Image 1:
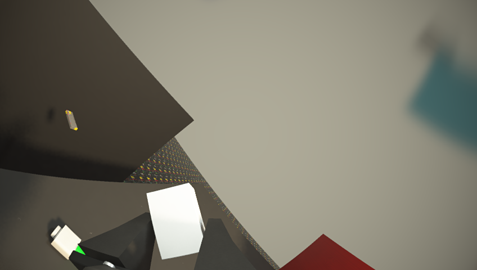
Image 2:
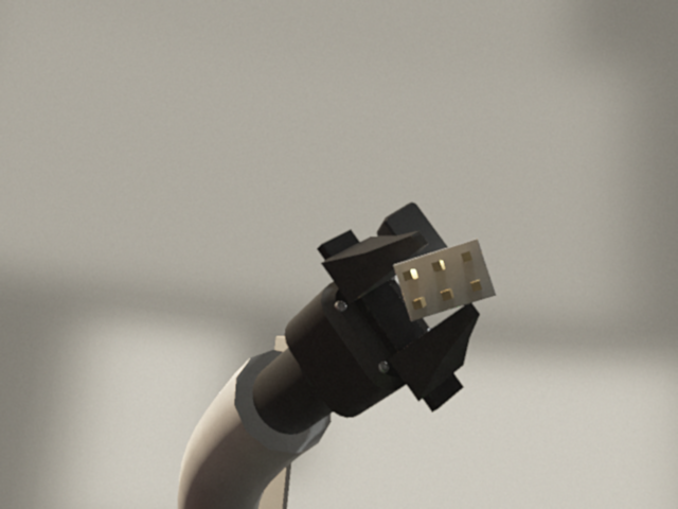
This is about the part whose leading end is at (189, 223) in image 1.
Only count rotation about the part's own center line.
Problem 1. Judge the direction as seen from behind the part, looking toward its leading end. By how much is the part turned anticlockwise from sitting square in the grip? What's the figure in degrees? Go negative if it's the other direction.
18.3
